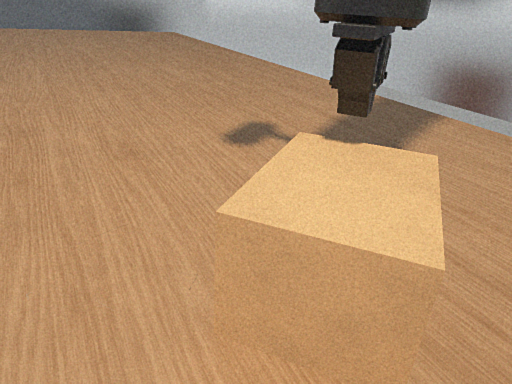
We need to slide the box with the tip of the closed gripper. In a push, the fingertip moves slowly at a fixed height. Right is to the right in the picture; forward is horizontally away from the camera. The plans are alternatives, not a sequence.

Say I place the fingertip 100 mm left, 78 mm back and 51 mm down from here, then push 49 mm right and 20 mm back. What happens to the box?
It slides, and turns counterclockwise by about 20° (seen from above).

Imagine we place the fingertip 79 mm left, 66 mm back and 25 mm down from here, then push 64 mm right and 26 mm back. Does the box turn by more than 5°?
Yes

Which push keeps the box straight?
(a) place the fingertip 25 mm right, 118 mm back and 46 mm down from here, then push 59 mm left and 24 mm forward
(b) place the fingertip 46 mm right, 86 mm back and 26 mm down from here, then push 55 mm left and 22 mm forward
(b)

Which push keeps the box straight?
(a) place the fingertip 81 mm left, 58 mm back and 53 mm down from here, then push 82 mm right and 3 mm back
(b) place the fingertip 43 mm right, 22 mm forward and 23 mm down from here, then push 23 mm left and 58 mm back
(a)

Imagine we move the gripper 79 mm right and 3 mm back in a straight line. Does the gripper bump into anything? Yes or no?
No

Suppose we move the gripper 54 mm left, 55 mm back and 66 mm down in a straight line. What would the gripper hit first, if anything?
The box
